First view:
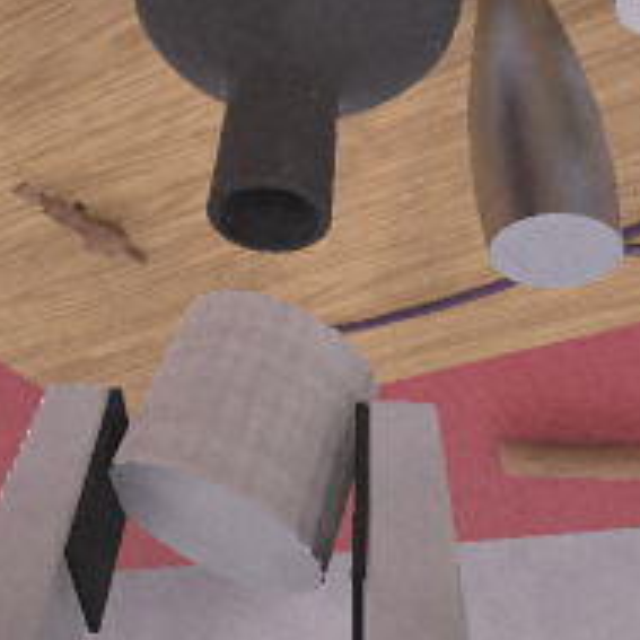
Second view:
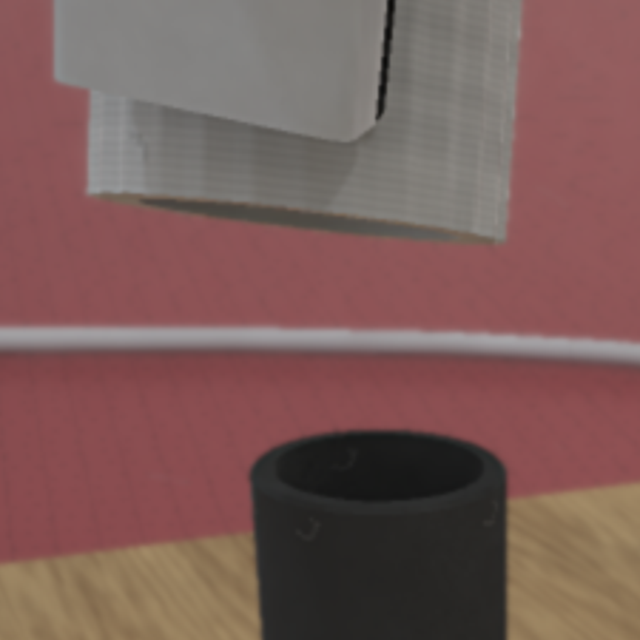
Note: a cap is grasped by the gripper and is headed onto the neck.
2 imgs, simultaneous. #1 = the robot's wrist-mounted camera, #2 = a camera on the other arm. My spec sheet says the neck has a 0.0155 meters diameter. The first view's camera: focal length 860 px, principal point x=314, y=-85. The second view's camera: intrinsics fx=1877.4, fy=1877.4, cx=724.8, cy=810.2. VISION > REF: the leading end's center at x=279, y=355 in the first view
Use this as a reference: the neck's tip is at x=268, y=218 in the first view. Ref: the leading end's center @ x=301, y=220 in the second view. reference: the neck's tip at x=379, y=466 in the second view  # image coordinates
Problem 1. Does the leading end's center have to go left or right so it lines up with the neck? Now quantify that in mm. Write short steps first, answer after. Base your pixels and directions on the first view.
Leading end at x=279, y=355, neck at x=268, y=218
Gap along the axis ≈ 14.9 mm
Pushed straight on, it lands at x=291, y=235
Its miss has a component of 24.3 px right
Scale that way ≈ 8.11 px/mm
Offset = 24.3 / 8.11 = 3.0 mm
Final answer: 3.0 mm left

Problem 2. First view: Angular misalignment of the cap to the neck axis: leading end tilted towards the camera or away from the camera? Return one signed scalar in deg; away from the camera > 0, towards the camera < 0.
0

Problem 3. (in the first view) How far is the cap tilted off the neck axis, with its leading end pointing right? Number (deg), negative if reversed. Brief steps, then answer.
Leading end at x=279, y=355
10 mm back along its center line: x=243, y=448
If it were straight, that would be at x=269, y=455
The difference has a component of 26.6 px left
At about 9.86 px/mm, that's 26.6 / 9.86 = 2.7 mm
Its back end leans asin(2.7 / 10) = 16° that way, so its leading end points right
Final answer: 16

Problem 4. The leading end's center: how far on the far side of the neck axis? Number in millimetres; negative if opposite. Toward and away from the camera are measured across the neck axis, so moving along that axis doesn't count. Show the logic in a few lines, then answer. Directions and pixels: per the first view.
The first view: leading end at x=279, y=355, neck at x=268, y=218
The second view: leading end at x=301, y=220, neck at x=379, y=466
Let g be the gap along the axis, d the offset away from the first view's camera, and s the offset to the right in the first view
s ≈ 3.0 mm
In the first view it looks 14.0 mm out along the axis: 0.84 g + 0.55 d - 0.01 s = 14.0
In the second view it looks -3.8 mm across the axis (right is positive): -0.94 d - 0.34 s = -3.8
Solving: g = 14.8 mm, d = 3.0 mm
Final answer: 3.0
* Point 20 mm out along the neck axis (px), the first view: x=247, y=388
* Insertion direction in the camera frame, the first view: [0.07, -0.60, 0.80]
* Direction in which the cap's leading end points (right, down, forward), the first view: [0.33, -0.55, 0.77]
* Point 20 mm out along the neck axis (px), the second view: x=366, y=119
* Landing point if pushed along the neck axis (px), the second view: x=315, y=476

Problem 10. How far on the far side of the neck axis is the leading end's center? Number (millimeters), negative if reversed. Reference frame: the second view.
-1.8

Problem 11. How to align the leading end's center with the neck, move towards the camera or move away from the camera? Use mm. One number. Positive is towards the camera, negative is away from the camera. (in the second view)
-1.8

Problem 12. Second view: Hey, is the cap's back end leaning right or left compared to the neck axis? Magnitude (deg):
6° right

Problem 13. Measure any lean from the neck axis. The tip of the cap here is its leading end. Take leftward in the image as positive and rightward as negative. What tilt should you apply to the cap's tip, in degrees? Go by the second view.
-6°
